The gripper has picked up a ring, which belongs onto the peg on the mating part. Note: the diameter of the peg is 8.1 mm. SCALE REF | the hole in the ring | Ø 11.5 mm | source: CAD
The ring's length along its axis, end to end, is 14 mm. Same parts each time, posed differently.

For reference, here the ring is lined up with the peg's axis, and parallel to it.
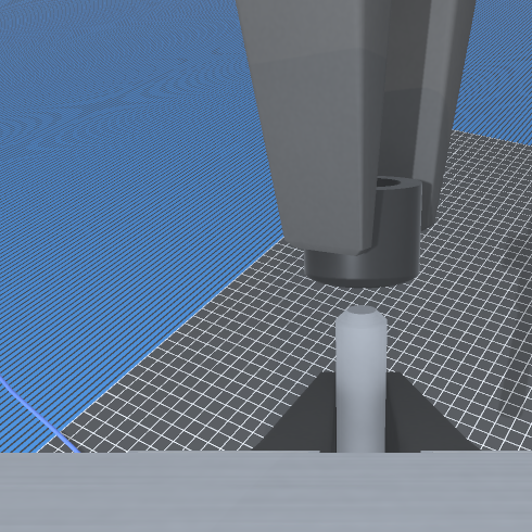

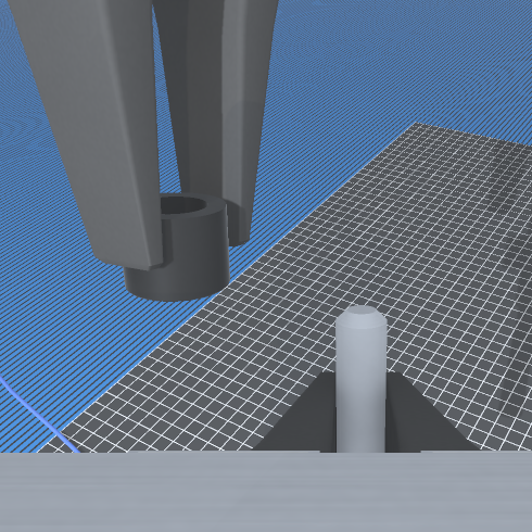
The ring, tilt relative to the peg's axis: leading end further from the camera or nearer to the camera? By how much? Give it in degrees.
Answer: Further, 6°
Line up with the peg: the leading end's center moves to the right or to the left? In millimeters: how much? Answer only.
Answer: Right, 29 mm
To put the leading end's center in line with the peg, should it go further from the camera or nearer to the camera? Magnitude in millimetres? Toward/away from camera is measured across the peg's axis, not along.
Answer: Nearer, 16 mm
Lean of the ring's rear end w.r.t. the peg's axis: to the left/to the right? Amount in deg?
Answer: Right, 1°
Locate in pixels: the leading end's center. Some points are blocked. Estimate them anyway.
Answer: (178, 282)
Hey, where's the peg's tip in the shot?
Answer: (361, 309)
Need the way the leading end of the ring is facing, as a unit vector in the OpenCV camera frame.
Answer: [-0.03, 0.91, 0.41]

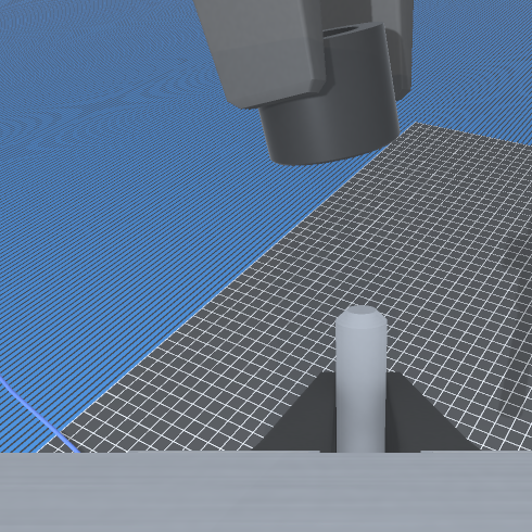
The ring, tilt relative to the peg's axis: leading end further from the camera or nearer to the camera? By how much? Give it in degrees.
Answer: Further, 9°
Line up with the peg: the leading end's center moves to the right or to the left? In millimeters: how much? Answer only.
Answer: Right, 4 mm
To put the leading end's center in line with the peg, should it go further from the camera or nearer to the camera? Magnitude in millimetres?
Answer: Further, 7 mm
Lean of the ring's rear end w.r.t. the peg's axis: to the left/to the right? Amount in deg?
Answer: Left, 11°
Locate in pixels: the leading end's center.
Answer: (335, 146)
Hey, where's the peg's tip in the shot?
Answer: (361, 309)
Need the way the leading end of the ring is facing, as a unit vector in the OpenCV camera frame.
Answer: [0.18, 0.87, 0.45]

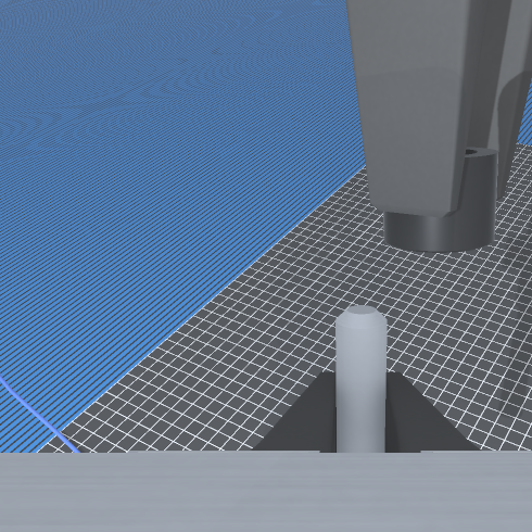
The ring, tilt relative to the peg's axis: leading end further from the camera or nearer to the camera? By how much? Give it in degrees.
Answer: Further, 1°
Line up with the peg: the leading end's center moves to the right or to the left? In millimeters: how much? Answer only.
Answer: Left, 12 mm
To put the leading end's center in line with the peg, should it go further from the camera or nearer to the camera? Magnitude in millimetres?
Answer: Nearer, 7 mm
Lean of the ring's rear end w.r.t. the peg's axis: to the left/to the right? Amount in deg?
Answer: Left, 2°
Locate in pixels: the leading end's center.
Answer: (438, 239)
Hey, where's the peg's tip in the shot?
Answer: (361, 309)
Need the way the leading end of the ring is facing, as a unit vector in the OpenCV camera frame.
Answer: [0.03, 0.94, 0.34]

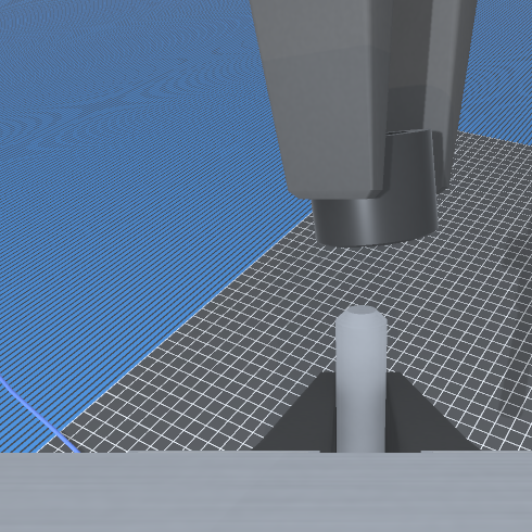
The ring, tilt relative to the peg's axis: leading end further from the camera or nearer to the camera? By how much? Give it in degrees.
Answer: Nearer, 1°
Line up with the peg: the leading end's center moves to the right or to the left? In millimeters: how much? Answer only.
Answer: Left, 2 mm
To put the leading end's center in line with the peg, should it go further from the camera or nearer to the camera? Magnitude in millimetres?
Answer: Further, 4 mm
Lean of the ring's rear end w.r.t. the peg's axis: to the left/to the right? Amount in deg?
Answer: Left, 6°
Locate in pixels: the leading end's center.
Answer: (377, 234)
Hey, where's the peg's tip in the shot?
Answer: (361, 309)
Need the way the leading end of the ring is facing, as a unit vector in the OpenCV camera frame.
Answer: [0.11, 0.95, 0.29]

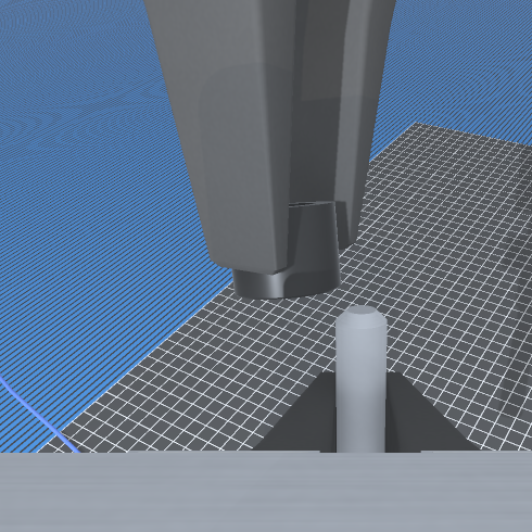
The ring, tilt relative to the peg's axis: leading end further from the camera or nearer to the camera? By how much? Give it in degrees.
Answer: Nearer, 6°
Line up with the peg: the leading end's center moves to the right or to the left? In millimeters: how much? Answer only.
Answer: Right, 12 mm
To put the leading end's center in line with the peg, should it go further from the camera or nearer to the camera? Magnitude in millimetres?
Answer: Nearer, 7 mm
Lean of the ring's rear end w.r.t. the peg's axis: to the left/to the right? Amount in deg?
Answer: Left, 4°
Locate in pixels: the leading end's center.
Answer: (288, 289)
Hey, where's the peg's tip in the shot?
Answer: (361, 309)
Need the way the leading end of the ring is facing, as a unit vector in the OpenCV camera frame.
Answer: [0.07, 0.97, 0.22]
